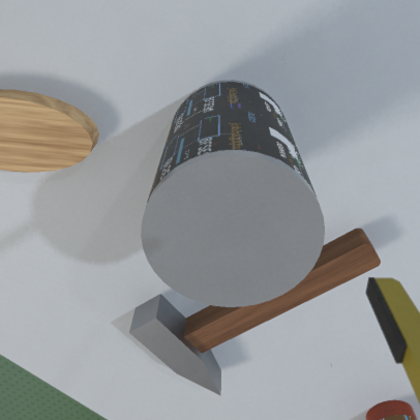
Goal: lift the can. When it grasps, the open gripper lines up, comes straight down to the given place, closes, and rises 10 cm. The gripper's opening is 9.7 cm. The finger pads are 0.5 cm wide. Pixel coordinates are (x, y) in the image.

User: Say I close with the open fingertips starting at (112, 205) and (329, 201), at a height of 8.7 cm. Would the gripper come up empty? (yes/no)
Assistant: no
